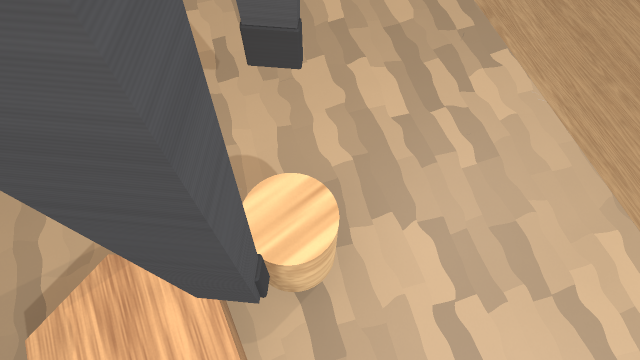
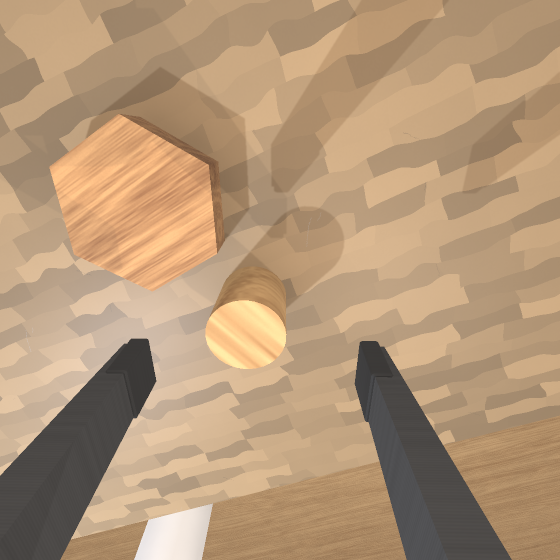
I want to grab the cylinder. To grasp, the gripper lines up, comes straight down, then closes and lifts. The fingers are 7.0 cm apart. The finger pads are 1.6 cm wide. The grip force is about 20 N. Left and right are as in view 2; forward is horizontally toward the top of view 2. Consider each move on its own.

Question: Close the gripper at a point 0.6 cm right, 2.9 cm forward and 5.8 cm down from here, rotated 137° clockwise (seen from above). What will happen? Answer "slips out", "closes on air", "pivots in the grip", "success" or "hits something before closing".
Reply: hits something before closing

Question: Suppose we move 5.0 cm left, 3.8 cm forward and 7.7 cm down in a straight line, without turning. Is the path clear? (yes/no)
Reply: no

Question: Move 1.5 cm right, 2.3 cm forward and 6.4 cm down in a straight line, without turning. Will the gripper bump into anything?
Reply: Yes.
